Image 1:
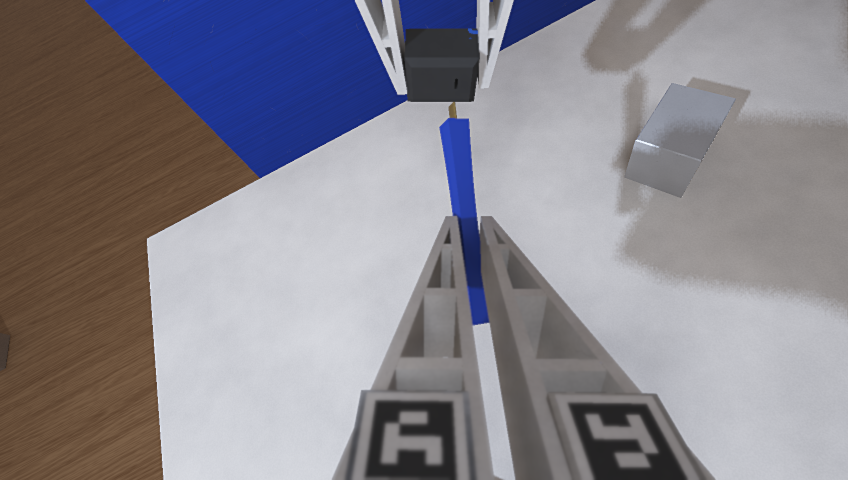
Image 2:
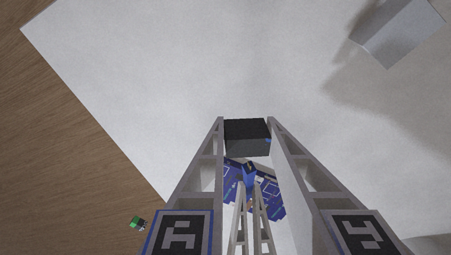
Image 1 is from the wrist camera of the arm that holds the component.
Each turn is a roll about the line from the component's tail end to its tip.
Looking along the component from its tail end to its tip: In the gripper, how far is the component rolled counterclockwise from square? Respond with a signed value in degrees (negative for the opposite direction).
-20.0
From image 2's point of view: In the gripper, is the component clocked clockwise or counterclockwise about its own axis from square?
counterclockwise
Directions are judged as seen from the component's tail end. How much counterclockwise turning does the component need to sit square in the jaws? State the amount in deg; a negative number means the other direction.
20.0
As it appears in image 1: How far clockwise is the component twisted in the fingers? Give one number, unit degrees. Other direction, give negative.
20.0
